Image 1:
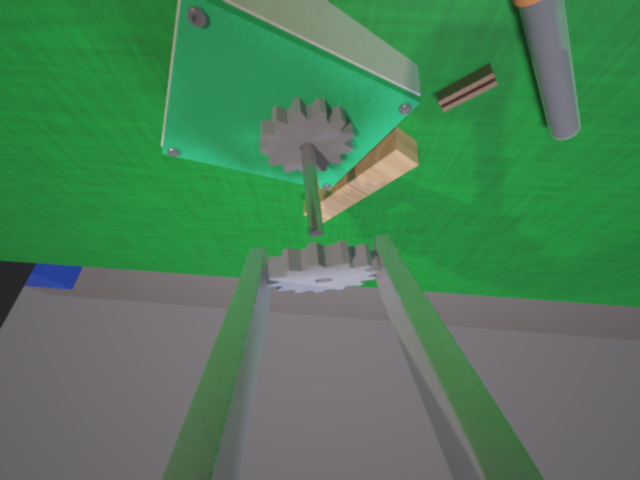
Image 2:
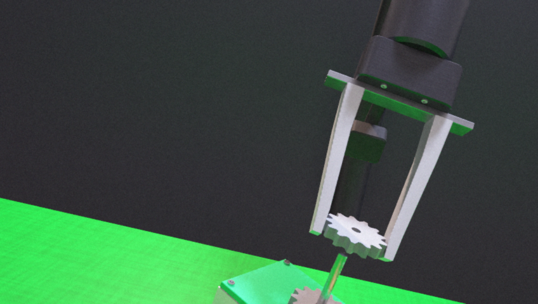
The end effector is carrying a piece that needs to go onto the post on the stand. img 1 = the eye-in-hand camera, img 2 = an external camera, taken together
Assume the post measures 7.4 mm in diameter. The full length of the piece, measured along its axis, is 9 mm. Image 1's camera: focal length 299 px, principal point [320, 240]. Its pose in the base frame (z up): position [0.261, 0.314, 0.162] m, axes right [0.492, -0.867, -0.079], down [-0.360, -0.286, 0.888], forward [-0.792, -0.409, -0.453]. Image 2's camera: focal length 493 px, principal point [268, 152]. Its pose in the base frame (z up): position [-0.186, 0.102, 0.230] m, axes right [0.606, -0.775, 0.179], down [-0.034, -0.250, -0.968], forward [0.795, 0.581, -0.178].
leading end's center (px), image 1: [321, 261]
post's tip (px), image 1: [316, 233]
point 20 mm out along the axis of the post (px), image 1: [320, 274]
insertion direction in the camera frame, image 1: [-0.09, -0.93, 0.36]
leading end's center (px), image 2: [351, 240]
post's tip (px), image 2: [343, 254]
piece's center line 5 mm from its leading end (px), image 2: [354, 234]
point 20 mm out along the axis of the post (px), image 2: [353, 232]
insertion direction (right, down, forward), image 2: [-0.33, 0.90, 0.29]
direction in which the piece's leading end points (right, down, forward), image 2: [-0.33, 0.90, 0.29]
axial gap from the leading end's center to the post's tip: 13.5 mm
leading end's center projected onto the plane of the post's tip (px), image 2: [345, 254]
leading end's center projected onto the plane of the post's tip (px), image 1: [319, 233]

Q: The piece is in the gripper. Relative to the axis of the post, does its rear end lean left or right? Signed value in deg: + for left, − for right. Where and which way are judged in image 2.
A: 0

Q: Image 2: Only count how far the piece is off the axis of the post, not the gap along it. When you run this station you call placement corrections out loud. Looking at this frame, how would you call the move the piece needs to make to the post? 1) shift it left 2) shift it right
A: 1

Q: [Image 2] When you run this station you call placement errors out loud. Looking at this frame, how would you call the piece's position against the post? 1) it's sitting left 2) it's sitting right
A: 2

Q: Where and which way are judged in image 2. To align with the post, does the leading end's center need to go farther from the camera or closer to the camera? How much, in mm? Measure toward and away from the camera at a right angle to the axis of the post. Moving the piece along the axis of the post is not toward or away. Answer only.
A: farther, 0.1 mm

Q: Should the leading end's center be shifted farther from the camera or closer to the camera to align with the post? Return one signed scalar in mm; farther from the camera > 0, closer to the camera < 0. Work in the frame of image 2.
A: 0.1

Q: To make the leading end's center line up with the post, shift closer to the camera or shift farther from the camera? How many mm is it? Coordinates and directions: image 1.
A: closer, 0.3 mm
